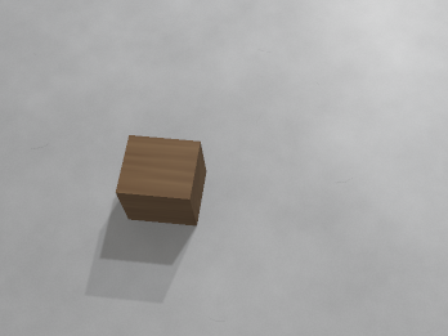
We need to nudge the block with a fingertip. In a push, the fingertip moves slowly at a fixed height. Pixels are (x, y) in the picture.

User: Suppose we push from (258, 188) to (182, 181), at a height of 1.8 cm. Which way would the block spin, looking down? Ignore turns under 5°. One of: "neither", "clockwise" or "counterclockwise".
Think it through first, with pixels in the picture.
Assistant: In the picture, it goes mostly left.
The center of mass is at (163, 181).
The push's line passes through the center of mass.
Pushing left, through the center of mass, slides it with almost no turn.
Answer: neither
